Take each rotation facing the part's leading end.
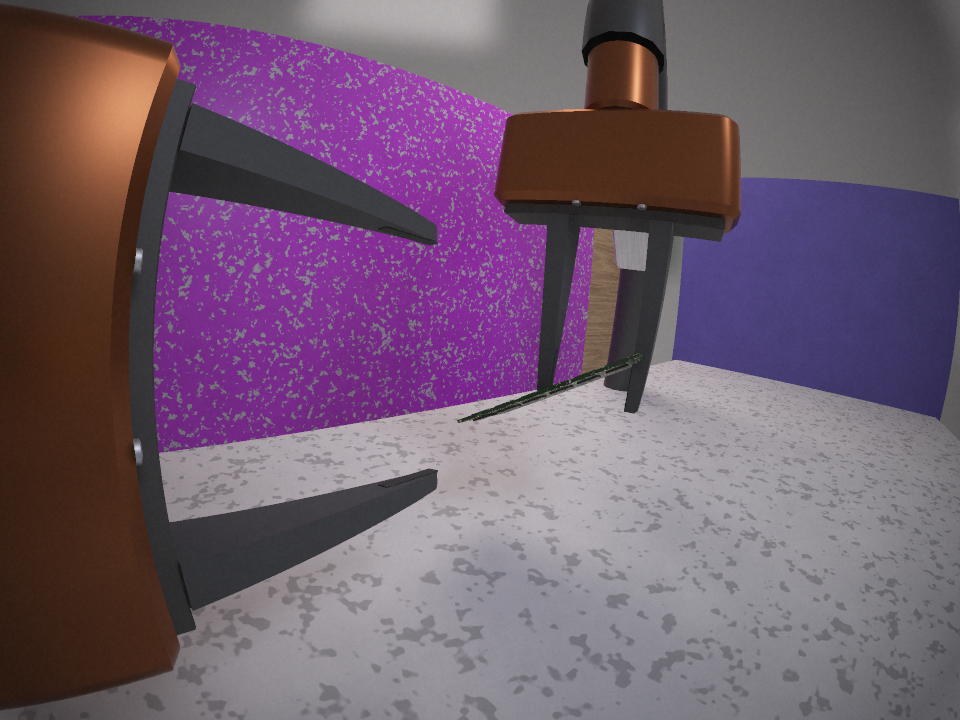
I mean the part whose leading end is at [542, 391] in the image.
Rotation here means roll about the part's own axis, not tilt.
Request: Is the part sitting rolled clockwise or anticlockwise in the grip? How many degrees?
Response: anticlockwise, 30.4°

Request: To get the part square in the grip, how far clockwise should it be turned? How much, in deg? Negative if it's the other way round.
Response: 30.4
